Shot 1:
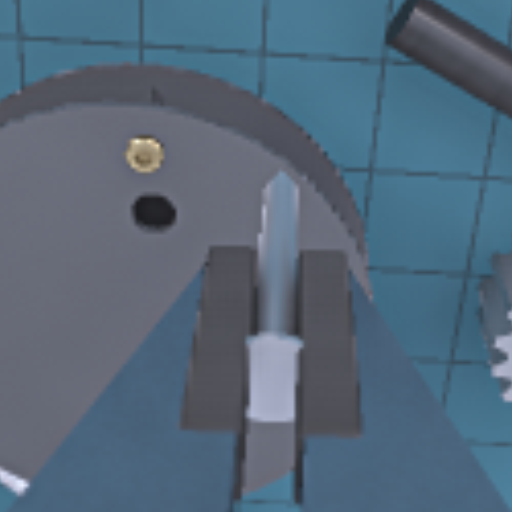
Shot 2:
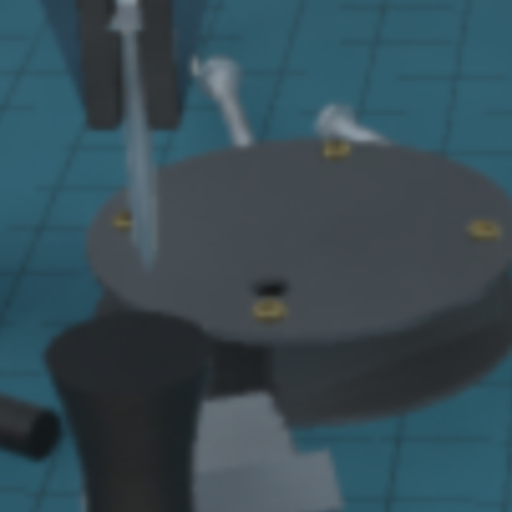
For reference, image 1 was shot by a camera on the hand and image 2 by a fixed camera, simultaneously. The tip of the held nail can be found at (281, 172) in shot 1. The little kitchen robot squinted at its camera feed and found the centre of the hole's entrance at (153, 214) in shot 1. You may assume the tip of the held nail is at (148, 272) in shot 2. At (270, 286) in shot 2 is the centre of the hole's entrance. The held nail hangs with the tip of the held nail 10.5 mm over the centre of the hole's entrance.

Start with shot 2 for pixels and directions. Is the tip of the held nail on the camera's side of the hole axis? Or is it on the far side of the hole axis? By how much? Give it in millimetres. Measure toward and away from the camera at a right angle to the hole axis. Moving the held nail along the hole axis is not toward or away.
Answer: Camera's side, 10.7 mm
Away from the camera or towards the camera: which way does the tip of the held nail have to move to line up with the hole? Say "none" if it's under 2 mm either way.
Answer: Away
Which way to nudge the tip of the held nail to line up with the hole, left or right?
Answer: Right
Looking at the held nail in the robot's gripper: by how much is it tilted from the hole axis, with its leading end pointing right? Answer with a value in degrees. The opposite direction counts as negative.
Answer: 0
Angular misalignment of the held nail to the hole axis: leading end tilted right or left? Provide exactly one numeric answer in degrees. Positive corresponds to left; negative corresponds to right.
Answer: 0
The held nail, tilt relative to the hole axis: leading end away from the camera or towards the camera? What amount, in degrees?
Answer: Away, 2°
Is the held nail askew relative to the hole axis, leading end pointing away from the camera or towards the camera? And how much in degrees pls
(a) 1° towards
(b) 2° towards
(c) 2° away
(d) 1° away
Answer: c
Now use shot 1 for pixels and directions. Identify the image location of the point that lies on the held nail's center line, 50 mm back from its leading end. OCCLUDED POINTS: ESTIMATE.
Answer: (273, 359)
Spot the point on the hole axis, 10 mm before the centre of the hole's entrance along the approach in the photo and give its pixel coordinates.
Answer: (145, 243)
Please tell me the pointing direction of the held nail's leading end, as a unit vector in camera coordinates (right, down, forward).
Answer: [0.02, -0.46, 0.89]
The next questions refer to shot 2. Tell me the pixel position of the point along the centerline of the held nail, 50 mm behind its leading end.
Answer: (130, 34)
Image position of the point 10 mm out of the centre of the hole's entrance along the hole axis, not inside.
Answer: (268, 241)
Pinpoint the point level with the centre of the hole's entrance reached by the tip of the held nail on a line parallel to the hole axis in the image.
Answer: (151, 320)
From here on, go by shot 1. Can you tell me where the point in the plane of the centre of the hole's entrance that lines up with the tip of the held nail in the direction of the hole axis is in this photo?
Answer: (282, 144)
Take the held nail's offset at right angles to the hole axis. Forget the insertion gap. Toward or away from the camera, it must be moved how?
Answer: Away from the camera
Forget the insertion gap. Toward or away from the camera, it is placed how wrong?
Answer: Too much toward the camera
